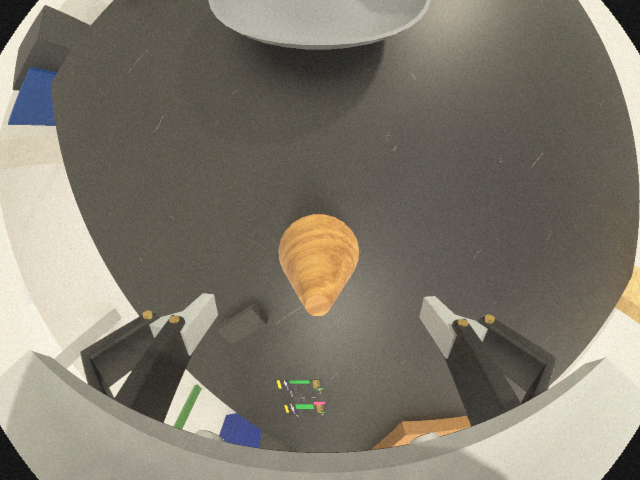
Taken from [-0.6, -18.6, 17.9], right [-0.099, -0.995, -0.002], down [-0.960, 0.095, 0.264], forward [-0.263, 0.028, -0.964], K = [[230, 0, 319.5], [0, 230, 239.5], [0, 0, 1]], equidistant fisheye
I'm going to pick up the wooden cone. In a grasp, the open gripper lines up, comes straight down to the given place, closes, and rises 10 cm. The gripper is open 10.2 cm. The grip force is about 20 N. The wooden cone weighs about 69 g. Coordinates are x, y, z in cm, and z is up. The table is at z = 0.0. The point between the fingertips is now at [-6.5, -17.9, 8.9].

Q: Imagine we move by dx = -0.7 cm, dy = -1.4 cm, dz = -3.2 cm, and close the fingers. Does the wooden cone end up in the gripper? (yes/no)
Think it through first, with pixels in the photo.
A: Open fingertips: [259, 287] and [421, 287]
Their height above the table: 5.7 cm
Way in: clear.
The fingers overlap it by 2.3 cm from their tips.
Width at the pads: 2.7 cm
Once gripped, the pads press on it about 20° from head-on.
Weight: about 69 g
Center of mass: [318, 265], 0.3 cm horizontally from the middle of where it's gripped
The pads can hold that.
Answer: yes

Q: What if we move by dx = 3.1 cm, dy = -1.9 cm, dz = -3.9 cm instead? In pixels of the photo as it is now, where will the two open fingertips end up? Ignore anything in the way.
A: [259, 223] and [426, 226]

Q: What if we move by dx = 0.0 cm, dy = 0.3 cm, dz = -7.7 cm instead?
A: [250, 255] and [379, 256]

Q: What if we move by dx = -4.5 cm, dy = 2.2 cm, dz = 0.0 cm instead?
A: [208, 366] and [376, 375]

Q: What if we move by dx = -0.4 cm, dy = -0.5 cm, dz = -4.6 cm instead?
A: [250, 274] and [402, 276]
